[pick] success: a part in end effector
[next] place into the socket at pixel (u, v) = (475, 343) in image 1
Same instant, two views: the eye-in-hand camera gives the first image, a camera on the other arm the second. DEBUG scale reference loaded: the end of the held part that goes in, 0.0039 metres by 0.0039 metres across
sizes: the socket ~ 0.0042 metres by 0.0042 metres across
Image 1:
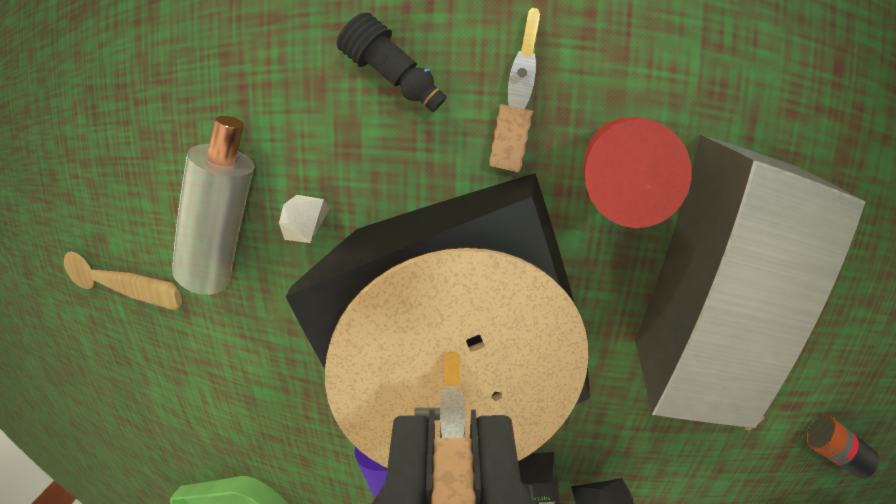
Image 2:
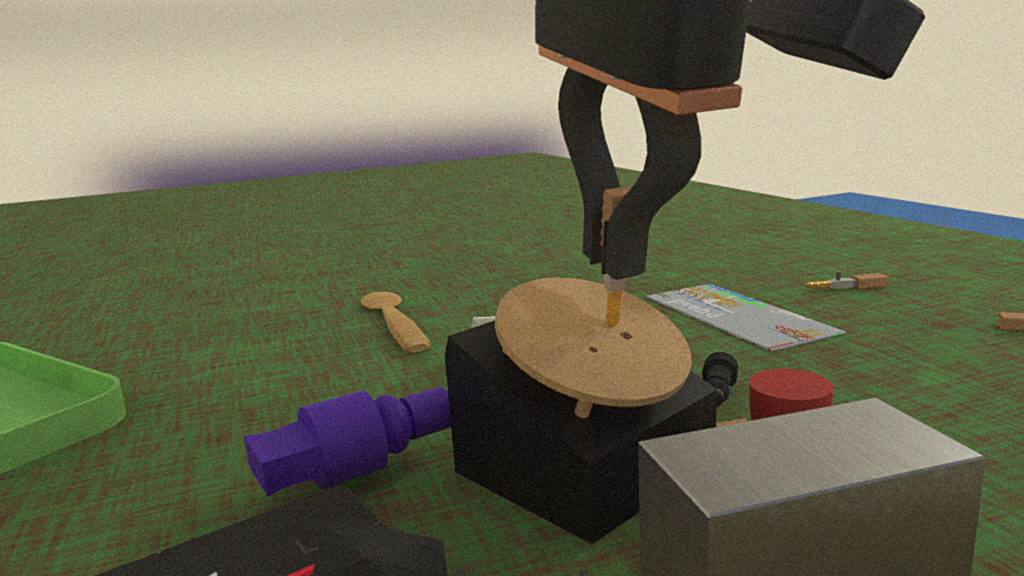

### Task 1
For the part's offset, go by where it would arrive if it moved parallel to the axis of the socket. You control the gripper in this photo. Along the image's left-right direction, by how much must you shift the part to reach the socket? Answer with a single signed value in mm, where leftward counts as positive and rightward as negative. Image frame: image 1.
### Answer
-7 mm
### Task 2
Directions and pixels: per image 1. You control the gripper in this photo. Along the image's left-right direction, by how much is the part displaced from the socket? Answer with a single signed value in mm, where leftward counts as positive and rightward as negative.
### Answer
+7 mm
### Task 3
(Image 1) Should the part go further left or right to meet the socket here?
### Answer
right
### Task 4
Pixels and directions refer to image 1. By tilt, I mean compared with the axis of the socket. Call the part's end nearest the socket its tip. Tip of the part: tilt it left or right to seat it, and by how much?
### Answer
Left by 10.8°
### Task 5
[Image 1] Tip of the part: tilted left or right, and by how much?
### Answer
Right by 10.8°
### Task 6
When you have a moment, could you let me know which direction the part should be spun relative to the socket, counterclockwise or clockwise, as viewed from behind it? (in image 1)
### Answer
Counterclockwise
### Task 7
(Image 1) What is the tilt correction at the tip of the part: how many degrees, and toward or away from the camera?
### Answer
6.7° away from the camera
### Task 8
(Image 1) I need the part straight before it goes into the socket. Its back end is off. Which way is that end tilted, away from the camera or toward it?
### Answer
Away from the camera.
